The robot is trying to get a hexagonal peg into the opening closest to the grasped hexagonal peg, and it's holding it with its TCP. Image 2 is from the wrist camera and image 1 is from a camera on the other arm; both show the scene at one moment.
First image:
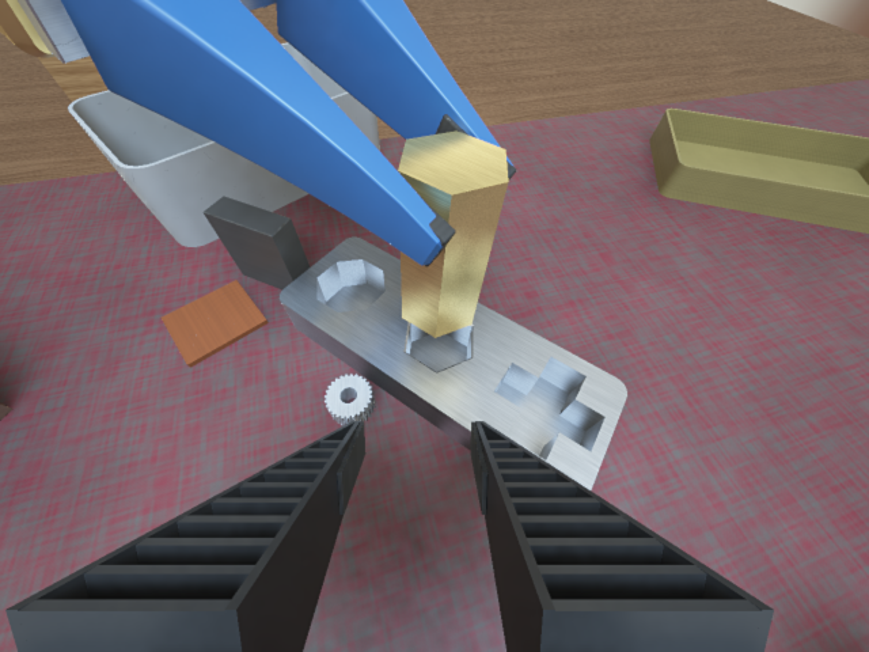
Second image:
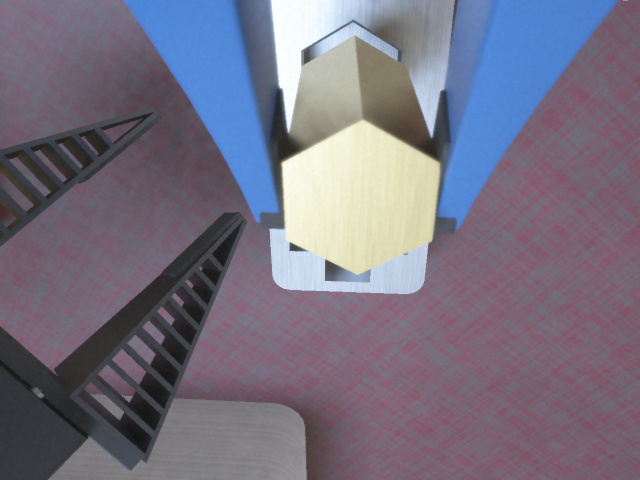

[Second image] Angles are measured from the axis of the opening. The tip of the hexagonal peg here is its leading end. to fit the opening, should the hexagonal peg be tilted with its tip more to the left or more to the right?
right
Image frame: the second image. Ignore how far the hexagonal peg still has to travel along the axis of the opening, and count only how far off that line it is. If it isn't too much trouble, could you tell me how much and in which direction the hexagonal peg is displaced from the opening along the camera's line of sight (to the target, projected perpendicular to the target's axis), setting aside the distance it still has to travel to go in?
3.0 mm toward the camera
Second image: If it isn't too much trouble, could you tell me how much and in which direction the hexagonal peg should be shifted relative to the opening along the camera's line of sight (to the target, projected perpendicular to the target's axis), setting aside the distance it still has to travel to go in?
3.0 mm away from the camera
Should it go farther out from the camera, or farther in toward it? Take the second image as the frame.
Farther out from the camera, 3.0 mm.
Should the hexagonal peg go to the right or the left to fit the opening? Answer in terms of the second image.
It should go to the left.
